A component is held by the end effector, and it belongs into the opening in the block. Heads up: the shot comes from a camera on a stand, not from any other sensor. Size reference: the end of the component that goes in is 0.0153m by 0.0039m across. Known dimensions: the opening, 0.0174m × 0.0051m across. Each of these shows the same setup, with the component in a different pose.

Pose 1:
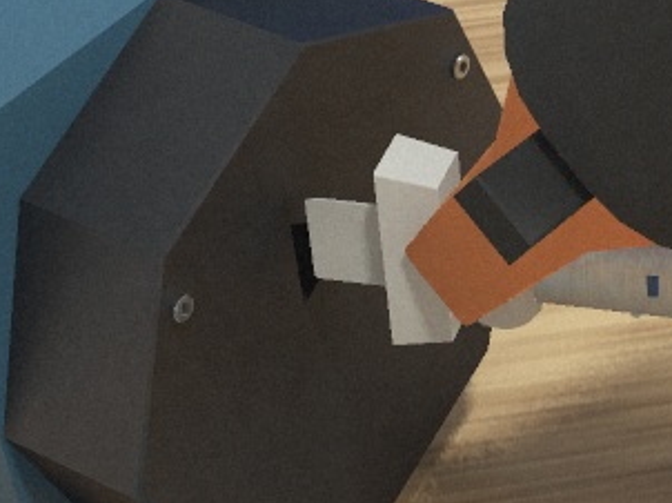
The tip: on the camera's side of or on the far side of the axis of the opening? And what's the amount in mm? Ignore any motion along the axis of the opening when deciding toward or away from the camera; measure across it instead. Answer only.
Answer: camera's side, 5 mm
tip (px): (313, 231)

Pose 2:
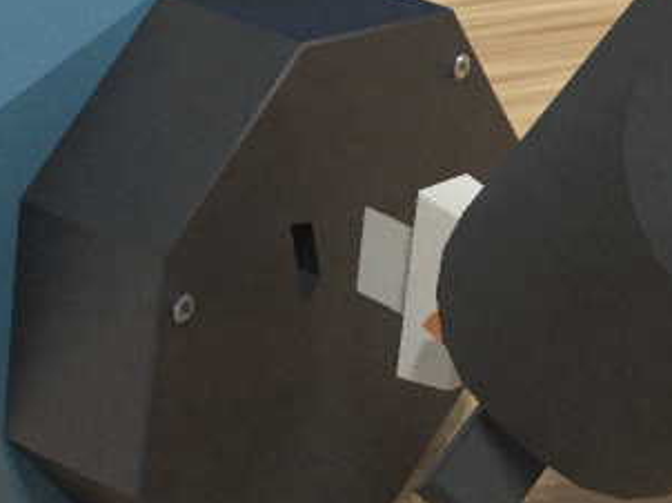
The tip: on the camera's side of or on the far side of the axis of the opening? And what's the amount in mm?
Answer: far side, 2 mm
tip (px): (368, 245)

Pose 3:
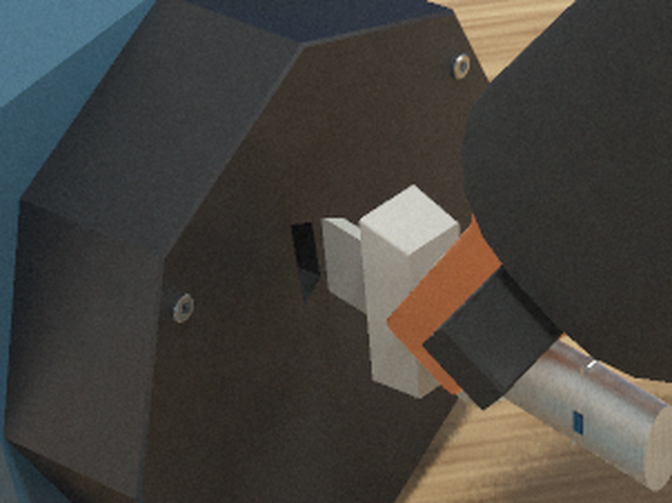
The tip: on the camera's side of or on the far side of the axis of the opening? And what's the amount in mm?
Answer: camera's side, 4 mm
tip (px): (333, 248)
